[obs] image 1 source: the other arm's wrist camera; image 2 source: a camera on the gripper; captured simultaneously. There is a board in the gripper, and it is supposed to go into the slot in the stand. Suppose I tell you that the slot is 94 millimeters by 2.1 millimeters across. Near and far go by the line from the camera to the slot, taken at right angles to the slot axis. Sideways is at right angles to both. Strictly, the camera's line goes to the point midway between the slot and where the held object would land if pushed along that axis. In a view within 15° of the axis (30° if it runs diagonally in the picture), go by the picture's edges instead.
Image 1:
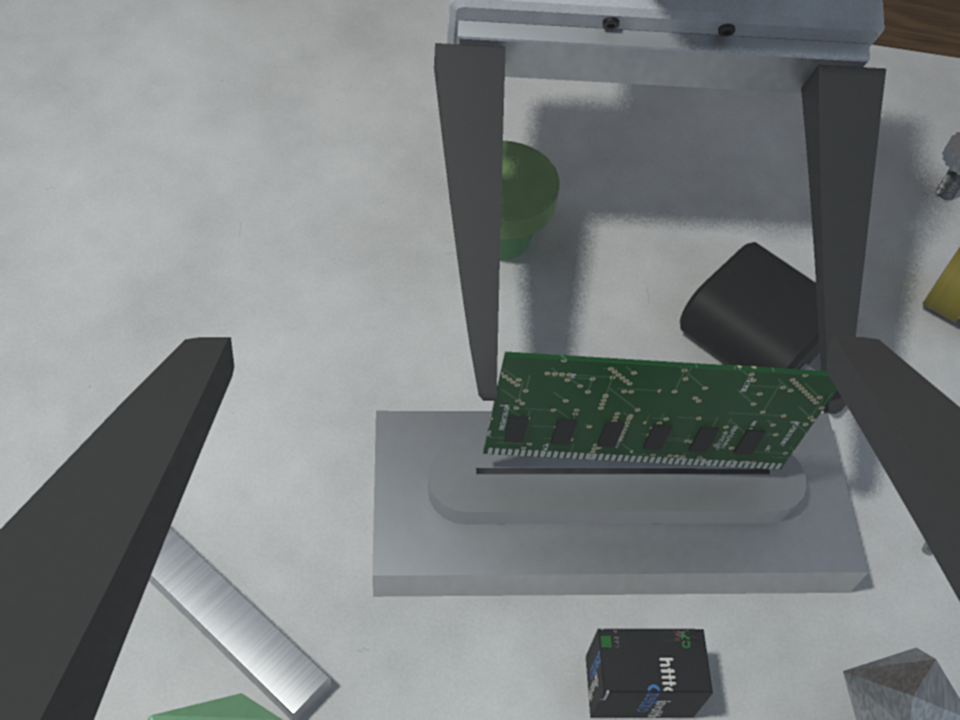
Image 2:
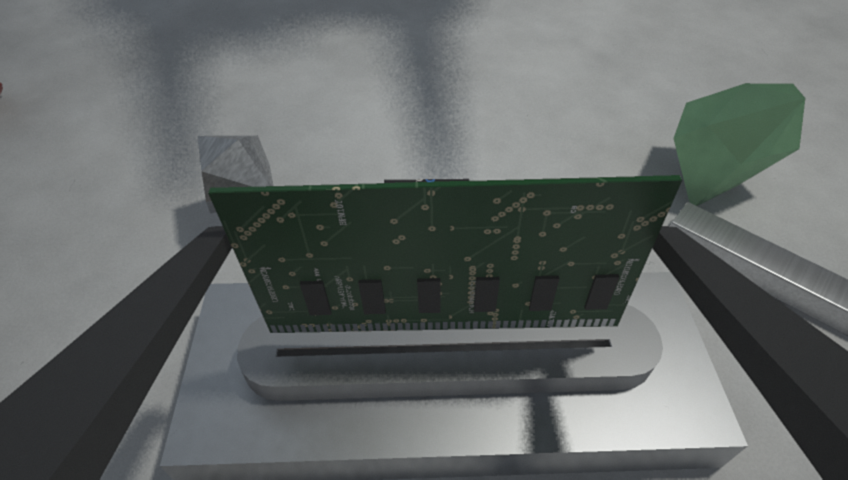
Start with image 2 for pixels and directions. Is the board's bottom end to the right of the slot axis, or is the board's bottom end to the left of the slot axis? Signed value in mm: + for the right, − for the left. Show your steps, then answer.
Lower end at (442, 327), slot at (444, 347)
Gap along the axis ≈ 9.0 mm
Pushed straight in, it lands at (441, 344)
Its miss has a component of 4.0 px to the left
Scale that way ≈ 3.55 px/mm
Offset = 4.0 / 3.55 = 1.1 mm
Answer: -1.1
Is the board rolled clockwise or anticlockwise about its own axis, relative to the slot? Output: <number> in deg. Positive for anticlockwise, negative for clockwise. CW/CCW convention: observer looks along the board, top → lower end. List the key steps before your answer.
Across its lower end, its midline runs from (279, 330) to (607, 324)
Matched to the slot, that would run from (278, 335) to (606, 319)
So it's rolled about 2° clockwise
Answer: -2
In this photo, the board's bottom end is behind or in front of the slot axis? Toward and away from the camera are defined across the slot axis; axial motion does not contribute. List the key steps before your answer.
Image 2: lower end at (442, 327), slot at (444, 347)
Image 1: lower end at (633, 459), slot at (624, 470)
Let g be the gap along the axis, d the offset away from image 2's camera, and s the offset to the right in image 2
s ≈ -1.1 mm
In image 2 it looks 5.2 mm out along the axis: 0.5 g + 0.87 d + 0.01 s = 5.2
In image 1 it looks 4.1 mm out along the axis: 0.51 g - 0.83 d - 0.24 s = 4.1
Solving: g = 8.9 mm, d = 0.9 mm
Answer: behind
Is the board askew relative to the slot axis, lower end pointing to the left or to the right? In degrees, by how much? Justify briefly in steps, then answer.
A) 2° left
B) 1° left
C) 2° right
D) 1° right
Lower end at (442, 327)
50 mm back along its center line: (442, 195)
If it were straight, that would be at (452, 195)
The difference has a component of 10.0 px to the left
At about 4.95 px/mm, that's 10.0 / 4.95 = 2.0 mm
Its top leans asin(2.0 / 50) = 2° that way, so its lower end points to the right
Answer: C
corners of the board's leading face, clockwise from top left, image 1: (490, 450), (772, 465), (773, 469), (490, 454)
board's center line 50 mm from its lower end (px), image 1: (674, 370)
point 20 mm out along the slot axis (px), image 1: (636, 439)
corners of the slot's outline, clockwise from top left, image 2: (284, 349), (602, 339), (604, 346), (283, 355)
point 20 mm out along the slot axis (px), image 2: (448, 307)
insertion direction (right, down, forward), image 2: [0.00, 0.66, 0.75]
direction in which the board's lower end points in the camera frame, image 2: [0.04, 0.66, 0.75]
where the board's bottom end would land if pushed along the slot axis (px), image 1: (628, 473)
